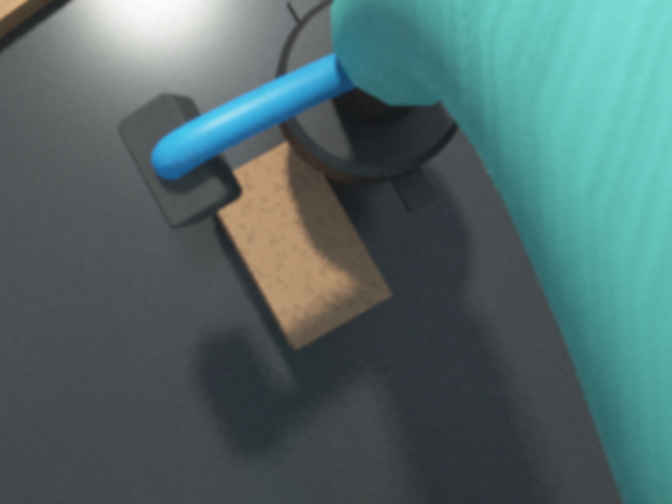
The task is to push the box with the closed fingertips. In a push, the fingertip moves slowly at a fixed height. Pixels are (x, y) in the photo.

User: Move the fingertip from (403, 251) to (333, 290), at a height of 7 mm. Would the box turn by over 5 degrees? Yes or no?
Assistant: Yes
